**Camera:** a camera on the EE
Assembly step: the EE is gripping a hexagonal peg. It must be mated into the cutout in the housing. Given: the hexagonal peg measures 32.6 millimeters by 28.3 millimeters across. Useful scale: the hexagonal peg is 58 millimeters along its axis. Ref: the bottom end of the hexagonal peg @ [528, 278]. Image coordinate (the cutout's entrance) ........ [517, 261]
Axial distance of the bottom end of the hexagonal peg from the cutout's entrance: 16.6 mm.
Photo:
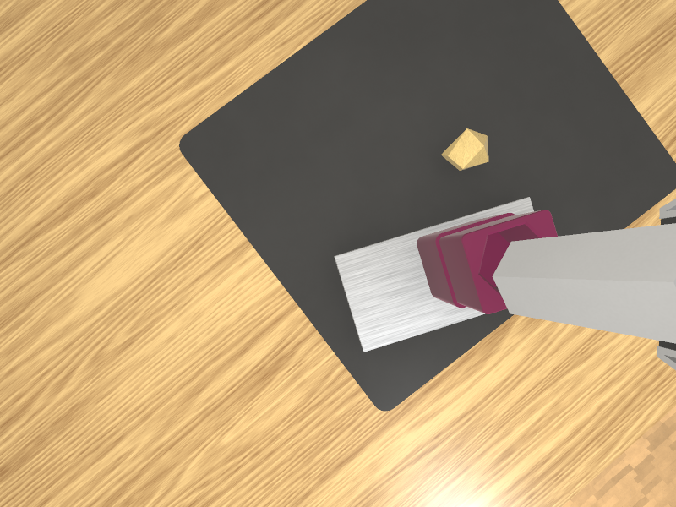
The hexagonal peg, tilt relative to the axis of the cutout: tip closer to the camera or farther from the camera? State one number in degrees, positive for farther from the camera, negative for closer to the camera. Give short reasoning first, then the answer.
Tip at [528, 278]
30 mm back along its center line: [603, 280]
If it were straight, that would be at [586, 285]
The difference has a component of 17.4 px farther from the camera
At about 3.15 px/mm, that's 17.4 / 3.15 = 5.5 mm
Its rear end leans asin(5.5 / 30) = 11° that way, so its tip points closer to the camera
Final answer: -11

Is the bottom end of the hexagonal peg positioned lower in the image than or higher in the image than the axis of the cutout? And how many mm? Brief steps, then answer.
Tip at [528, 278], cutout at [517, 261]
Gap along the axis ≈ 16.6 mm
Pushed straight in, it lands at [505, 275]
Its miss has a component of 14.6 px down in the image
Scale that way ≈ 2.24 px/mm
Offset = 14.6 / 2.24 = 6.5 mm
Final answer: 6.5 mm lower

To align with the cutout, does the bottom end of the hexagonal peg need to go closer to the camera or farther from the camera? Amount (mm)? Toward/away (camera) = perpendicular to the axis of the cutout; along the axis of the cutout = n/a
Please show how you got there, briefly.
Tip at [528, 278], cutout at [517, 261]
Gap along the axis ≈ 16.6 mm
Pushed straight in, it lands at [505, 275]
Its miss has a component of 10.3 px closer to the camera
Scale that way ≈ 2.2 px/mm
Offset = 10.3 / 2.2 = 4.7 mm
Final answer: 4.7 mm farther

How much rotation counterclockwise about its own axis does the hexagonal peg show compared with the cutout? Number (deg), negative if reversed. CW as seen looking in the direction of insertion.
-20

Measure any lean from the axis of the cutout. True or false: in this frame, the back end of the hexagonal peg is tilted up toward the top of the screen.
True
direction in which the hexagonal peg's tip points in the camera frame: [-0.22, 0.05, 0.97]
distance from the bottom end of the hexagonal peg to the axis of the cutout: 8.0 mm
